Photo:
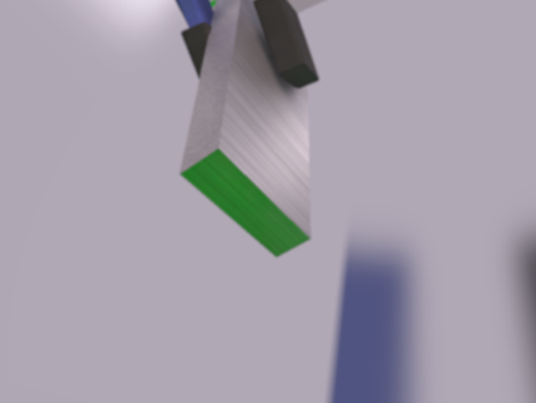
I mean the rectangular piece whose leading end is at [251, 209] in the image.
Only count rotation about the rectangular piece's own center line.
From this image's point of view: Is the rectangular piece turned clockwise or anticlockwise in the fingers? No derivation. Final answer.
anticlockwise
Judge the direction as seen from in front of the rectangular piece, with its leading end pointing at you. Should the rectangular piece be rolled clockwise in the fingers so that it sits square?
yes
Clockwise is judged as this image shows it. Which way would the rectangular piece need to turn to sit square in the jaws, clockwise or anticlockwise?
clockwise
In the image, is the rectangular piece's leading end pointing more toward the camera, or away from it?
toward
